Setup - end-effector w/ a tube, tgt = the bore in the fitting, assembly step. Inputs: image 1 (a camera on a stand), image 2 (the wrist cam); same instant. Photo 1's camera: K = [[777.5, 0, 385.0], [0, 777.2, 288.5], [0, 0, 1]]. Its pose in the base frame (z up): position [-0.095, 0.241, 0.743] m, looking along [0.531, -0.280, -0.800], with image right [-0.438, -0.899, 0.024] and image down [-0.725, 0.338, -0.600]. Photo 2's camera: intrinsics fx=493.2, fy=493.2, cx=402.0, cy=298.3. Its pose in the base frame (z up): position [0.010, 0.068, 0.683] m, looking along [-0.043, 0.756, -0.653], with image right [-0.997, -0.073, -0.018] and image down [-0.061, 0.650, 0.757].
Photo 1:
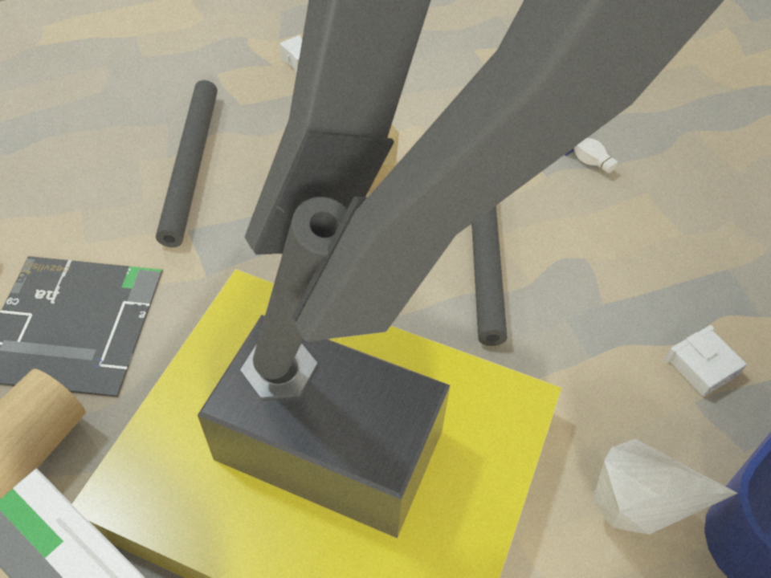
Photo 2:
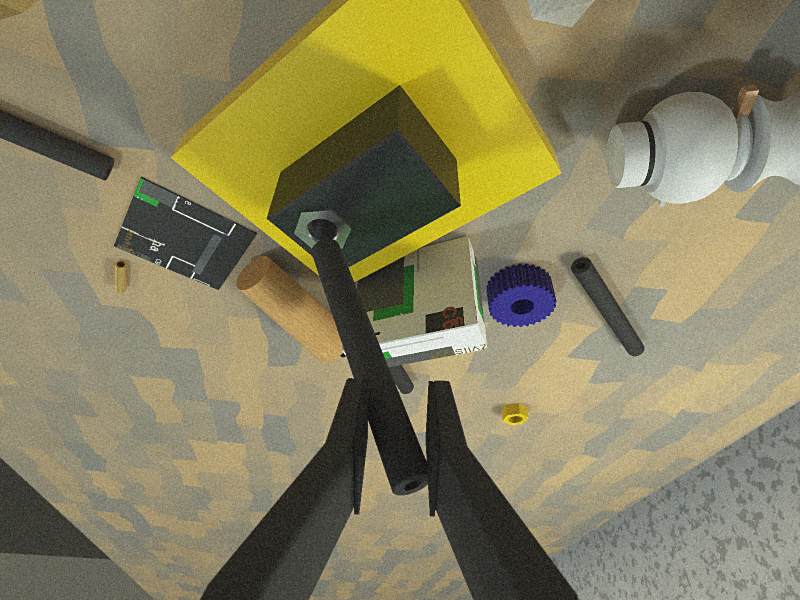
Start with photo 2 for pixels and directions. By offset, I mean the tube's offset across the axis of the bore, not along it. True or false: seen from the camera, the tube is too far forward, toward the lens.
False
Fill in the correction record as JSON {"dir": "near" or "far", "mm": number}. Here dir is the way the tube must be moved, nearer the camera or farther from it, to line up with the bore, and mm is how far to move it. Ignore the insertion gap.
{"dir": "near", "mm": 2.0}
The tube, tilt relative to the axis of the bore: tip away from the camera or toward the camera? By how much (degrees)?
Away, 7 degrees
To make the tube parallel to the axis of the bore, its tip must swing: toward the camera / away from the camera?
Toward
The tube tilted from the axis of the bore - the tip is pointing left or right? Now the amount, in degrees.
Left, 19 degrees
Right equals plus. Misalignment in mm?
2.7 mm
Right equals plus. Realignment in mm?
-2.7 mm
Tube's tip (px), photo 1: [272, 360]
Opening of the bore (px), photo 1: [279, 366]
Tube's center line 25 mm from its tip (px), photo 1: [280, 338]
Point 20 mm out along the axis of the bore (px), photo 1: [273, 331]
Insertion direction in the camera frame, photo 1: [-0.02, 0.60, 0.80]
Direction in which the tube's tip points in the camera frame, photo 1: [-0.23, 0.33, 0.92]
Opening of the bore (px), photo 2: [322, 231]
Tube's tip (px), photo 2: [325, 250]
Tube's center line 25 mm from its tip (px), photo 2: [341, 291]
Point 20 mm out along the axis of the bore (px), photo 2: [316, 265]
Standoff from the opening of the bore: 8.7 mm
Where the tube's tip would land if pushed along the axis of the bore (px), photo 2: [328, 235]
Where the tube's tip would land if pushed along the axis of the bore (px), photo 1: [274, 374]
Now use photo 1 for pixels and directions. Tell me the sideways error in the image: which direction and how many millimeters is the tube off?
Left, 1.8 mm
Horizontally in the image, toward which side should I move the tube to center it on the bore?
The right.
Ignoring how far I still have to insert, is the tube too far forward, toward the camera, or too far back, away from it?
It's too far forward.
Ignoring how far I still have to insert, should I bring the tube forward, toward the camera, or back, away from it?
I should bring it back.
